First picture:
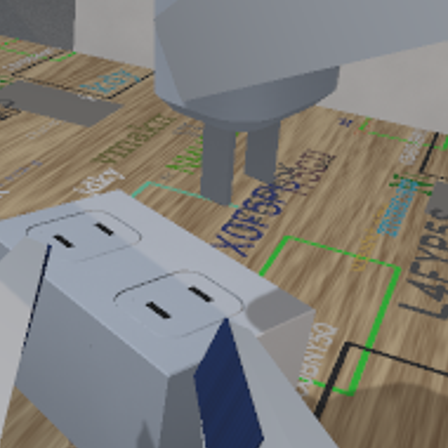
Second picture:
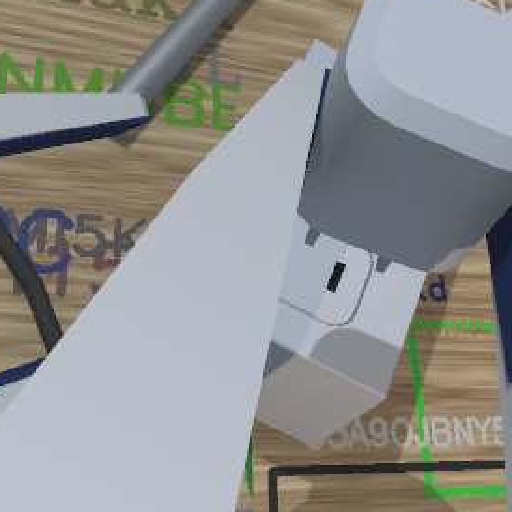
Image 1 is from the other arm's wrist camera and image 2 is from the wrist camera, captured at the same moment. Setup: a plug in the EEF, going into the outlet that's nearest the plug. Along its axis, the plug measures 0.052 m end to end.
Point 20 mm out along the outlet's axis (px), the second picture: (346, 221)
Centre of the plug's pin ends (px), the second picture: (347, 243)
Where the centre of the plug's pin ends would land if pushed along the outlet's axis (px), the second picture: (284, 309)
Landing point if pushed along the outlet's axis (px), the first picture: (213, 328)
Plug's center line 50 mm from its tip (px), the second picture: (464, 67)
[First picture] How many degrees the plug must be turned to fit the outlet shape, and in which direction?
4.7° clockwise
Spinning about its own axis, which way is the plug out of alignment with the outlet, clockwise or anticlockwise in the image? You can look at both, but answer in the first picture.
It's out anticlockwise.
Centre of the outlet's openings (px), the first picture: (179, 302)
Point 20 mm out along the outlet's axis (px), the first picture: (191, 221)
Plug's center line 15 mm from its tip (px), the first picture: (243, 115)
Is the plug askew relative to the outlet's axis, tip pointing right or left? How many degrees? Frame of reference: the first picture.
Right, 4.8°
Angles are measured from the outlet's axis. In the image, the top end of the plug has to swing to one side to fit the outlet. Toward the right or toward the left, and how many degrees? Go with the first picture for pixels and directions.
Toward the right, 4.8°
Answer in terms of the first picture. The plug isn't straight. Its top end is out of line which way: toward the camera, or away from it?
toward
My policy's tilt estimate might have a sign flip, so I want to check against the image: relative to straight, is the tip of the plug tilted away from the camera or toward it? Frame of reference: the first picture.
The tip is tilted away from the camera.
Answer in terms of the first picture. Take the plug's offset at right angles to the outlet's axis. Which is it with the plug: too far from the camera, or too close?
Too close to the camera, 8 mm.
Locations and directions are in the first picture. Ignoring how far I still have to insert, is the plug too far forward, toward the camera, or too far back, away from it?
It's too far forward.
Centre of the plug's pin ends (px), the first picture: (237, 190)
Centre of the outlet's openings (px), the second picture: (308, 262)
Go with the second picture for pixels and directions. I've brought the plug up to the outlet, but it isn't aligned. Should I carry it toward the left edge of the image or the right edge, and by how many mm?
The right edge, 4 mm
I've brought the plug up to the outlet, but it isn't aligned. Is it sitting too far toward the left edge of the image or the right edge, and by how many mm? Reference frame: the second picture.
The left edge, 4 mm
